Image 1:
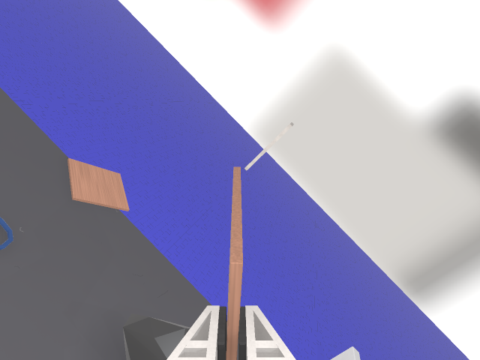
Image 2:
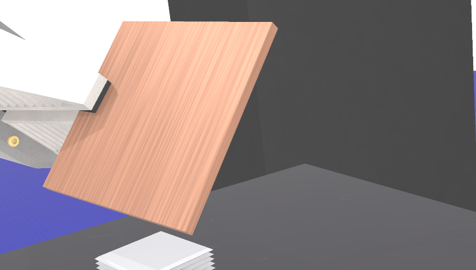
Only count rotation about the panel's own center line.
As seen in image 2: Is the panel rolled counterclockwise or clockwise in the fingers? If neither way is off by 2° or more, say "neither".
counterclockwise
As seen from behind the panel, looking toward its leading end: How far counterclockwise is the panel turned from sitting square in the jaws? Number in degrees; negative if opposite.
-3
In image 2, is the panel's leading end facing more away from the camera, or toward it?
toward
